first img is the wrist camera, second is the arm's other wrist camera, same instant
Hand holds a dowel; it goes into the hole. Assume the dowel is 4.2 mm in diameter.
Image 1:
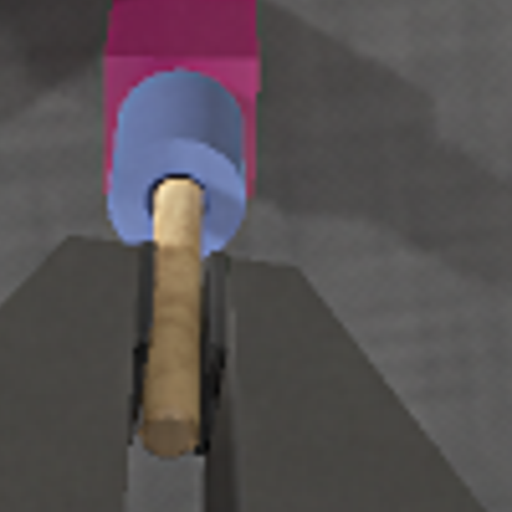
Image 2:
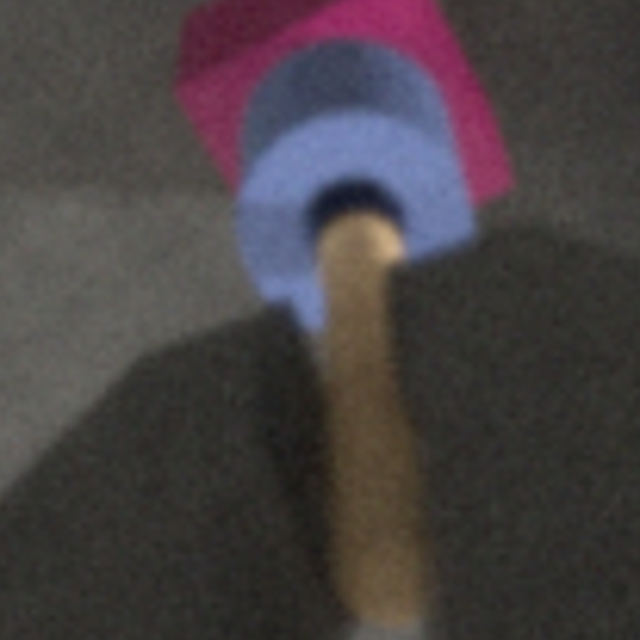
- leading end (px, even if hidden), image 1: (179, 197)
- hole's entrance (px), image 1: (176, 201)
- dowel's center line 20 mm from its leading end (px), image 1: (174, 314)
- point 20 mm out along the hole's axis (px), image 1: (171, 319)
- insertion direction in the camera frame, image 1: [-0.05, -0.32, 0.95]
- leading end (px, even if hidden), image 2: (359, 249)
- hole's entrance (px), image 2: (354, 225)
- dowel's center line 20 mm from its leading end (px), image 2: (376, 404)
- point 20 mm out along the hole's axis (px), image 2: (369, 374)
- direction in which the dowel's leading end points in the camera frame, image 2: [-0.04, -0.37, 0.93]
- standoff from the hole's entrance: 1.0 mm
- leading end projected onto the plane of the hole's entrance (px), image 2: (359, 243)
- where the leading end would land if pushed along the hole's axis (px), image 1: (179, 191)

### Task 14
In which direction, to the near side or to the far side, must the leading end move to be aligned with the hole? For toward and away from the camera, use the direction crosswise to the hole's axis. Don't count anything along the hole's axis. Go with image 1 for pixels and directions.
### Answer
far side

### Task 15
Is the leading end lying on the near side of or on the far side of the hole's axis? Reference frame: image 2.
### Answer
far side

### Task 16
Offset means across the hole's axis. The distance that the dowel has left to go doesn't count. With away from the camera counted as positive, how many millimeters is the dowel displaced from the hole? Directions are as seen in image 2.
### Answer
1.0 mm
